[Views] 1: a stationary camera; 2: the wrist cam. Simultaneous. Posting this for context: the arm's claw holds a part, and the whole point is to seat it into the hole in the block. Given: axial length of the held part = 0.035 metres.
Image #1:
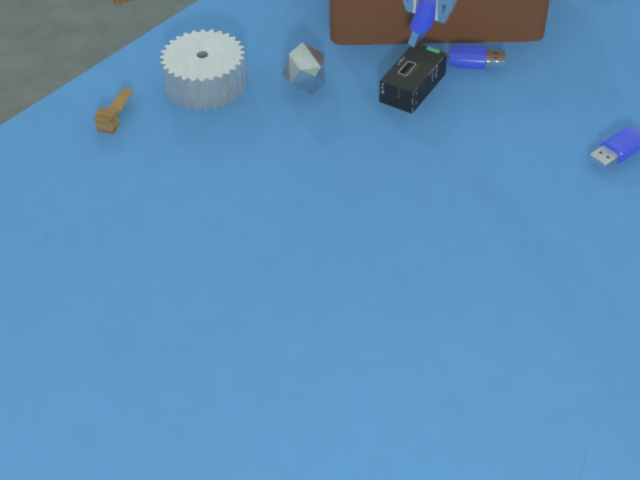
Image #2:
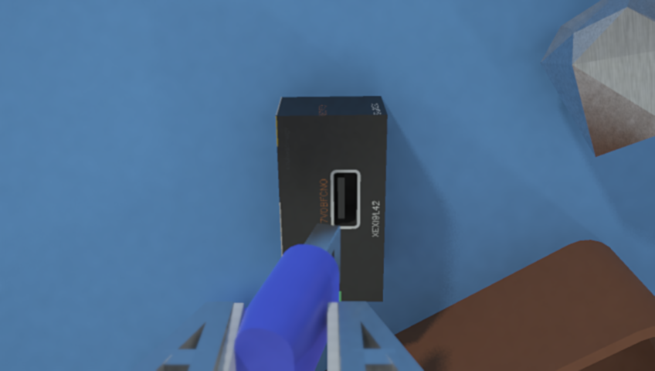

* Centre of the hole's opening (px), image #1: x=407, y=68
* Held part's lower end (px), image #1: x=415, y=40
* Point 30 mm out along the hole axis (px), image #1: x=409, y=27
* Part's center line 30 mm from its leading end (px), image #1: x=429, y=3
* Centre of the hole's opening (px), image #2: x=345, y=199
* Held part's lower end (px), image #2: x=328, y=252
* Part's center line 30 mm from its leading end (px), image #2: x=275, y=350
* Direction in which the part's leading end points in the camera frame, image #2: [0.26, -0.37, 0.89]
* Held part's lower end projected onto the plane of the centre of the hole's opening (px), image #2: x=328, y=208
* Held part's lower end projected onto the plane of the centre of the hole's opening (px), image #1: x=413, y=68

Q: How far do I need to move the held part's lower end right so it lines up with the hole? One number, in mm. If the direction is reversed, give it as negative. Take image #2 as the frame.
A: 3.7

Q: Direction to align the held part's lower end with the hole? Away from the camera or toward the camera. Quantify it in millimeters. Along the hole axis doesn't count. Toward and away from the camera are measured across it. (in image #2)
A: Toward, 1.8 mm

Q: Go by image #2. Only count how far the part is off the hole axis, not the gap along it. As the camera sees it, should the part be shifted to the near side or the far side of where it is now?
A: the near side

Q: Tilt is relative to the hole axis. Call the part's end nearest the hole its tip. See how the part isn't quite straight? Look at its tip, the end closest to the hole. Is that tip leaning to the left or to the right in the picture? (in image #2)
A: Right

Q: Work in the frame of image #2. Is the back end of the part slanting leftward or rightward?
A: It slants leftward.

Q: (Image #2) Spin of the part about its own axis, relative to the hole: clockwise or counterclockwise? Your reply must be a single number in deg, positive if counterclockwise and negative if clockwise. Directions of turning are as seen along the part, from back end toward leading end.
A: -1

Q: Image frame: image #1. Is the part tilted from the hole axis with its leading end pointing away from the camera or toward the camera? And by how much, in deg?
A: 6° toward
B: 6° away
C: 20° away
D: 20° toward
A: B

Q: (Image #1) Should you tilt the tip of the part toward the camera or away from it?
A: toward
